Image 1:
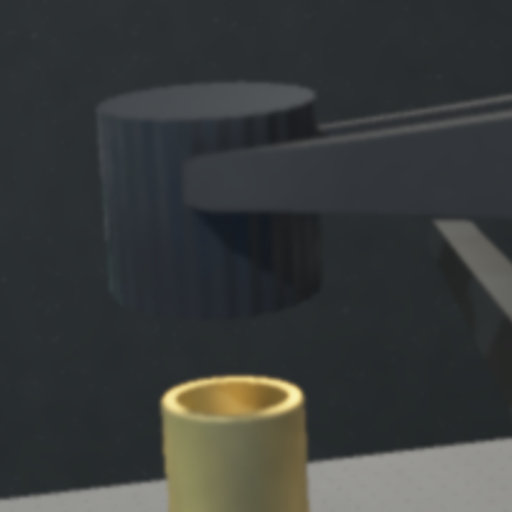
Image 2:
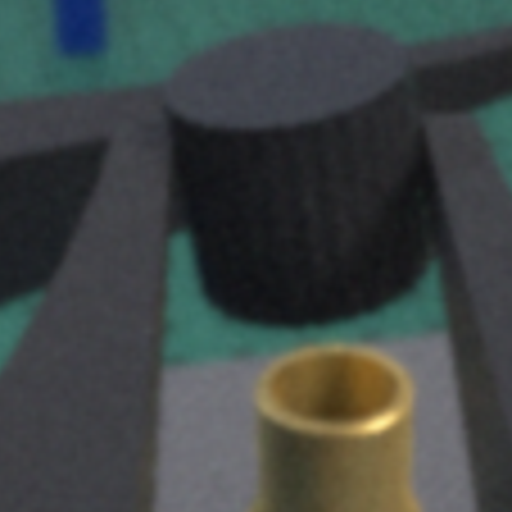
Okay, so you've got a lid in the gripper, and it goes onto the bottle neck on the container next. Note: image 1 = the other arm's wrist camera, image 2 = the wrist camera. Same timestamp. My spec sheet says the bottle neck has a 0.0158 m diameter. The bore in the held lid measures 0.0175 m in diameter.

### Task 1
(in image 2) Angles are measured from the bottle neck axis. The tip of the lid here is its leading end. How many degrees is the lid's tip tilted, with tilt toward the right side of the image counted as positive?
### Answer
8°

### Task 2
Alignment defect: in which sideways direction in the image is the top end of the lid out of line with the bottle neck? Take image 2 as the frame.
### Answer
Left

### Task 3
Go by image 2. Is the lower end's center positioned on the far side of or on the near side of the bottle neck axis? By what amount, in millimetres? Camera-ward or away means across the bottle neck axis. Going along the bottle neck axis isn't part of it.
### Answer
1.1 mm to the far side

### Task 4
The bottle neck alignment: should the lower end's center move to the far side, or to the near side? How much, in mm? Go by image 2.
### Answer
1.1 mm to the near side
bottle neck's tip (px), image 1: (232, 396)
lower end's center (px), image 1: (215, 283)
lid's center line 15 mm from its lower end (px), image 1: (208, 150)
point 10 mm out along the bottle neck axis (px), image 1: (226, 308)
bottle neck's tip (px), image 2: (334, 386)
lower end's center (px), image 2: (316, 265)
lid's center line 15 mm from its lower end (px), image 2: (293, 126)
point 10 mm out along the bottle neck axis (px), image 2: (334, 300)
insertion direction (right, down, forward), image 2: [0.02, 0.93, 0.36]
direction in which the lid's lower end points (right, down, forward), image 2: [0.16, 0.92, 0.35]
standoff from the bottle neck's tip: 13.3 mm
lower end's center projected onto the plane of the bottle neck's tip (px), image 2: (316, 380)
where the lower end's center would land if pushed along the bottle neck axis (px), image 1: (222, 401)

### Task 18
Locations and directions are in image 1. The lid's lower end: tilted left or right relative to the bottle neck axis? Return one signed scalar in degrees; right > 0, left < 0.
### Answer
0

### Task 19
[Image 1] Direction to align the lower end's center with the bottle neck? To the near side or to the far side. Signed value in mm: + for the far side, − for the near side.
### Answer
1.8

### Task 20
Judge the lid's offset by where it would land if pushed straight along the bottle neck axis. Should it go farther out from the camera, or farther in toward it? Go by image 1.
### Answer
Farther out from the camera, 1.8 mm.
